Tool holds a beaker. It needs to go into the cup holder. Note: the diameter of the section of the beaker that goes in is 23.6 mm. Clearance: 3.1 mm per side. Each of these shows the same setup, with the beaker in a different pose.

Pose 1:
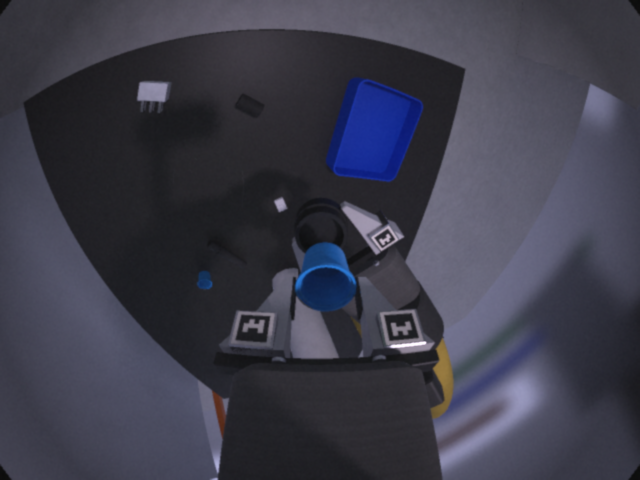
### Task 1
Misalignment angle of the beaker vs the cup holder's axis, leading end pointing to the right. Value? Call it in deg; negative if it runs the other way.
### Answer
0

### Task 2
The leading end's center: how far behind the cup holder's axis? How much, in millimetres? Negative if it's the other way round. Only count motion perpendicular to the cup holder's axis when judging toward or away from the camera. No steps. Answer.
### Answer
0.4

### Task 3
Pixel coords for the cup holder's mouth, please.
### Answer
(321, 236)

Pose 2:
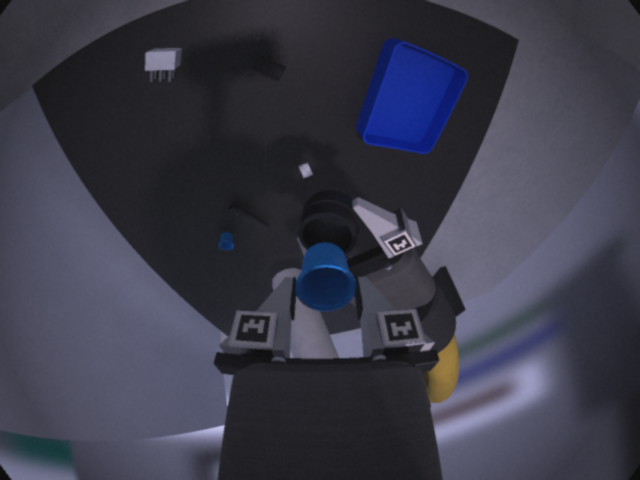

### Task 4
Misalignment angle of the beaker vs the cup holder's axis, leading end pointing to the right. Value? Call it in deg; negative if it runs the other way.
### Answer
-7

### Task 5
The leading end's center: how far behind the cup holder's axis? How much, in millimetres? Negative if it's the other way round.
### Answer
5.0

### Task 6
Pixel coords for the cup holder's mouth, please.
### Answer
(327, 237)

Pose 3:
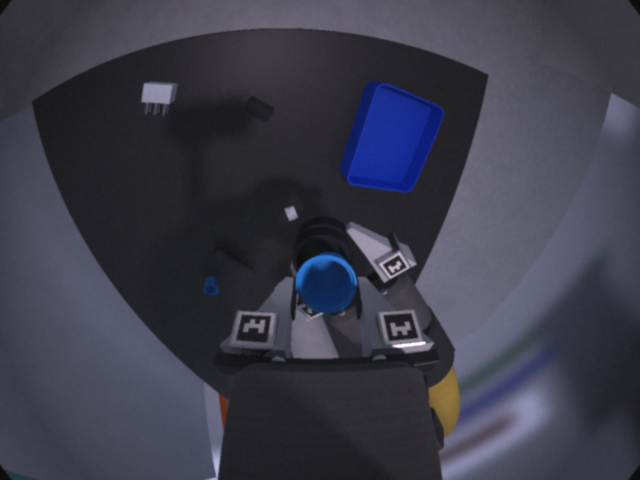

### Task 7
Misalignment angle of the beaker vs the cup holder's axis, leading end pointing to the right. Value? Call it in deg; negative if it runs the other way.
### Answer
3

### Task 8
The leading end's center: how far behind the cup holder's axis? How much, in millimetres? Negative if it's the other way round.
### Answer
3.3

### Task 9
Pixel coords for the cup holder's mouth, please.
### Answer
(321, 262)

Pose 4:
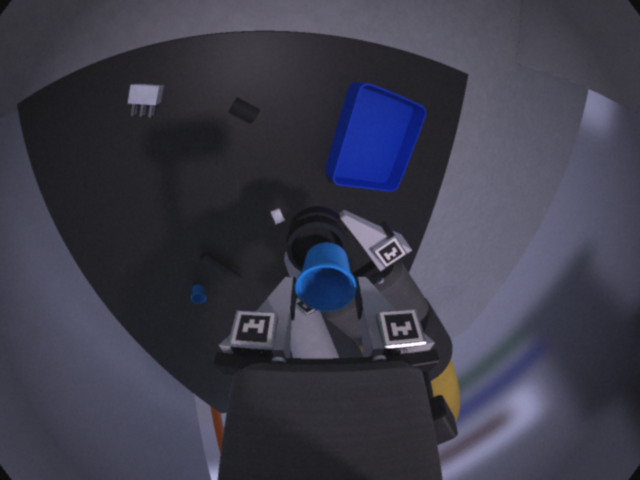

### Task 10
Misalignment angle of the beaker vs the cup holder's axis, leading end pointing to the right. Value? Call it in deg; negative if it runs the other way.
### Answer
3

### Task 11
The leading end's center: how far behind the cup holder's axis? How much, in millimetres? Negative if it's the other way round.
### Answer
4.3

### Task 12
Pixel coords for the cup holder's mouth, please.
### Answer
(317, 251)
